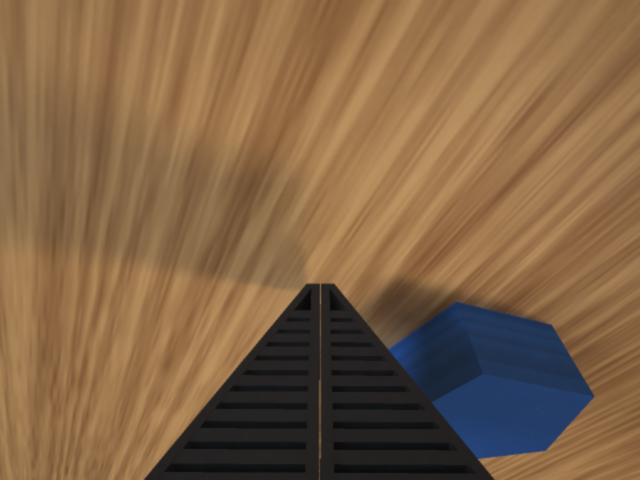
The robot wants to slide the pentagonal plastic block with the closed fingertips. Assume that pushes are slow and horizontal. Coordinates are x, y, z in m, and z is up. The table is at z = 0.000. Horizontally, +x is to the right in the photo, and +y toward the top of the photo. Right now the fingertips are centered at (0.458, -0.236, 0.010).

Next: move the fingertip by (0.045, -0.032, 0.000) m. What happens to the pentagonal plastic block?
It slides along with almost no turn.

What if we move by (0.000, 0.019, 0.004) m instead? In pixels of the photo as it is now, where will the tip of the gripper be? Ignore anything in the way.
(320, 267)
